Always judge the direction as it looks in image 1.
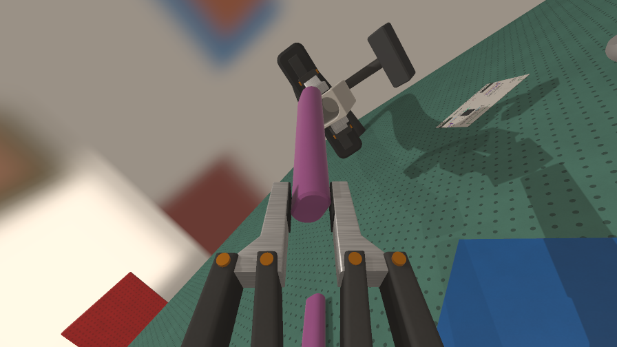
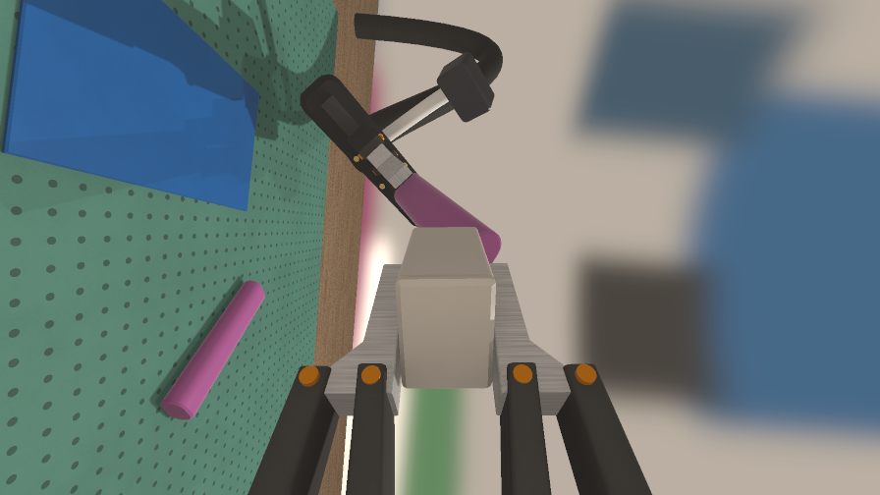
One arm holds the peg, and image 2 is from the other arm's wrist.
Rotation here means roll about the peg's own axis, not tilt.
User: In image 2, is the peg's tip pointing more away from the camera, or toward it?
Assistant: toward

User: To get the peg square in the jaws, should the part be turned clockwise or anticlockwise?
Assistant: anticlockwise

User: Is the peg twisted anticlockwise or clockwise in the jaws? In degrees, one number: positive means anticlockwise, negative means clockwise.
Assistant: -20
